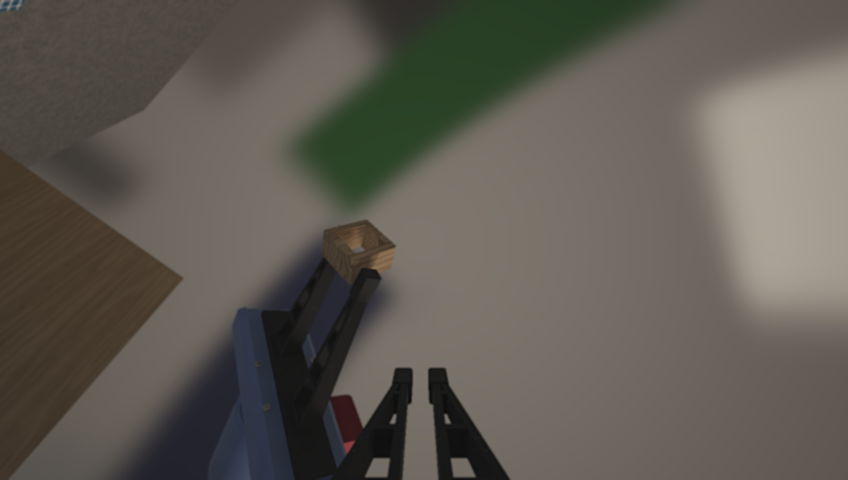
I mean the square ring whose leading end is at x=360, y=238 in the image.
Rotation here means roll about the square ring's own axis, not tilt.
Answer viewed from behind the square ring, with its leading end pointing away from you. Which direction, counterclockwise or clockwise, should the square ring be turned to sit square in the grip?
counterclockwise
